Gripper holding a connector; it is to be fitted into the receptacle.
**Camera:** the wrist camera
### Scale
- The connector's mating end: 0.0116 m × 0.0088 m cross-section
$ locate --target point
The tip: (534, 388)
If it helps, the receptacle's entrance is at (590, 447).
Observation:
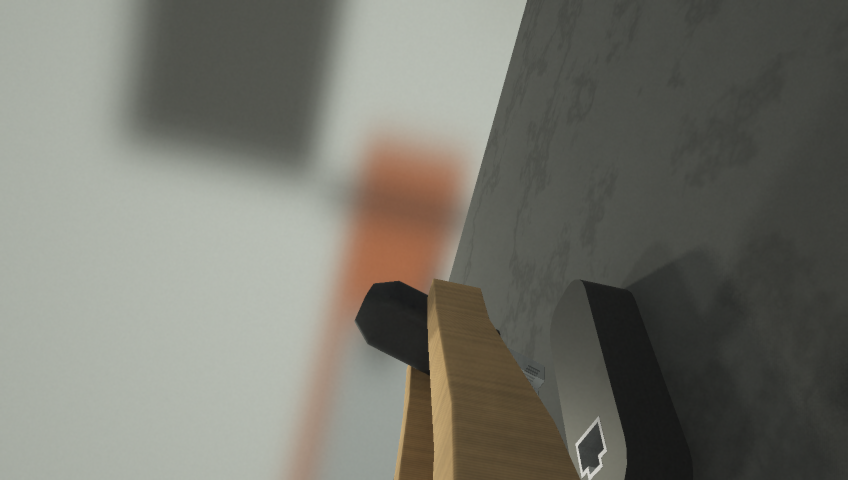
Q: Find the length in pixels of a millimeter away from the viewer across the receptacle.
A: 1.9

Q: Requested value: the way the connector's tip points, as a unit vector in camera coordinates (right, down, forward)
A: [0.90, 0.44, -0.03]

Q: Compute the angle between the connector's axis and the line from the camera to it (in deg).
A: 74 deg

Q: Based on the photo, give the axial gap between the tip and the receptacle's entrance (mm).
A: 13.0 mm

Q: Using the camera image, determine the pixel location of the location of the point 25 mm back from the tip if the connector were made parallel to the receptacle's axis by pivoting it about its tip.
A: (446, 371)

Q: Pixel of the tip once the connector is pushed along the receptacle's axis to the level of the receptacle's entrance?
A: (579, 396)

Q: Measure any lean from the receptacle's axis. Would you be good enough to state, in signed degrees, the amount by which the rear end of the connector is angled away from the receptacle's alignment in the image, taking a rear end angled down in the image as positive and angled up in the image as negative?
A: -16°

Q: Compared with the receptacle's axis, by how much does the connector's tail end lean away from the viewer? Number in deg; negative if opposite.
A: +3

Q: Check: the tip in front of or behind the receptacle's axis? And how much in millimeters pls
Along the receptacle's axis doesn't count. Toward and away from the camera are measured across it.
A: Behind, 8.7 mm

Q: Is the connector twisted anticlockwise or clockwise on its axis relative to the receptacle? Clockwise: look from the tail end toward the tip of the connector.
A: Anticlockwise

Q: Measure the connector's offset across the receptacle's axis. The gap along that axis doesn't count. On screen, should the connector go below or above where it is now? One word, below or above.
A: below

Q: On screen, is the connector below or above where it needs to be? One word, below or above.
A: above
